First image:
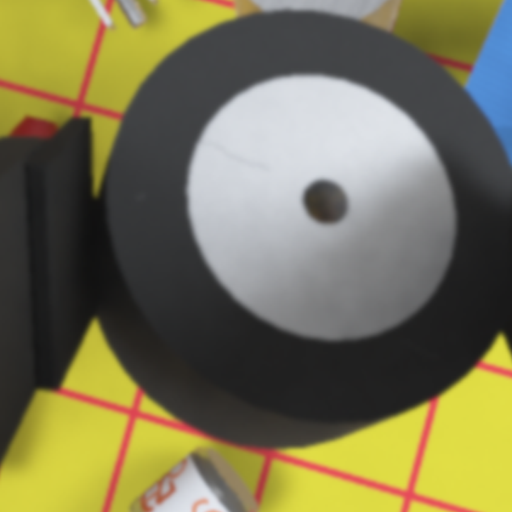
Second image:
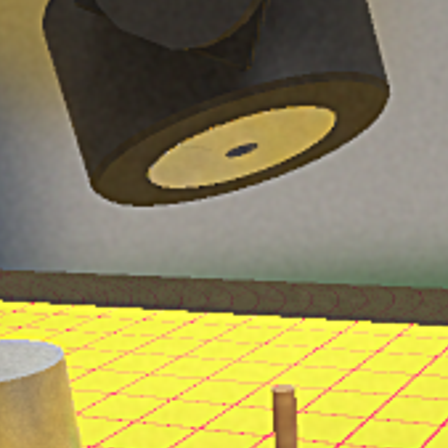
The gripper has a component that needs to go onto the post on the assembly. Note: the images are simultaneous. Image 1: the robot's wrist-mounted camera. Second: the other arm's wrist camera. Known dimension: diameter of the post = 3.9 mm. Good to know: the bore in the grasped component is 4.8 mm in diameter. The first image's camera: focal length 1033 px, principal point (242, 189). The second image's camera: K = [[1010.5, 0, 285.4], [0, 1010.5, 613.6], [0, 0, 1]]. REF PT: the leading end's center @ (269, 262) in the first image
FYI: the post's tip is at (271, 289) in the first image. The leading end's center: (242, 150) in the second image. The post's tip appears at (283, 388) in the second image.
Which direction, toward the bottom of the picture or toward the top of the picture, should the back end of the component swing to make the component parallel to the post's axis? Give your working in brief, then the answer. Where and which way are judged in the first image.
Leading end at (269, 262)
20 mm back along its center line: (322, 205)
If it were straight, that would be at (263, 262)
The difference has a component of 57.1 px toward the top of the picture
At about 10.1 px/mm, that's 57.1 / 10.1 = 5.7 mm
Its back end leans asin(5.7 / 20) = 17° that way, so its leading end points toward the bottom of the picture
So: down
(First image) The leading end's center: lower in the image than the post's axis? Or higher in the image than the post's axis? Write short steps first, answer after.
Leading end at (269, 262), post at (271, 289)
Gap along the axis ≈ 33.9 mm
Pushed straight on, it lands at (275, 262)
Its miss has a component of 27.1 px toward the top of the picture
Scale that way ≈ 6.69 px/mm
Offset = 27.1 / 6.69 = 4.1 mm
So: higher
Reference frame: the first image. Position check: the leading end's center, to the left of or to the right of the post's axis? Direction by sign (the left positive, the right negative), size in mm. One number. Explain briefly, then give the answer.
Leading end at (269, 262), post at (271, 289)
Gap along the axis ≈ 33.9 mm
Pushed straight on, it lands at (275, 262)
Its miss has a component of 4.2 px to the right
Scale that way ≈ 6.67 px/mm
Offset = 4.2 / 6.67 = 0.6 mm
So: -0.6
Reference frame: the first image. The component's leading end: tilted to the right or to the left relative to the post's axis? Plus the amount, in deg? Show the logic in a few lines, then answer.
Leading end at (269, 262)
20 mm back along its center line: (322, 205)
If it were straight, that would be at (263, 262)
The difference has a component of 58.5 px to the right
At about 10.11 px/mm, that's 58.5 / 10.11 = 5.8 mm
Its back end leans asin(5.8 / 20) = 17° that way, so its leading end points to the left
So: left, 17 degrees
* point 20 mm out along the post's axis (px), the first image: (267, 293)
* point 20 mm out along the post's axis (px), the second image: (275, 253)
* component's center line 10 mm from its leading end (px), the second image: (221, 76)
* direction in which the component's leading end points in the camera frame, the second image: [0.28, 0.95, 0.16]
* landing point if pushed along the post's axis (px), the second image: (258, 387)
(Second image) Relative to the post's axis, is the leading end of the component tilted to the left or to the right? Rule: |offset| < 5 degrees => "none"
right
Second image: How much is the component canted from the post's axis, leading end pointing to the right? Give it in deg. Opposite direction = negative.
13
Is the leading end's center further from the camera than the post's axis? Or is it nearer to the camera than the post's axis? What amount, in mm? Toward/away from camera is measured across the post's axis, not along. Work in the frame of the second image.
further, 1.4 mm
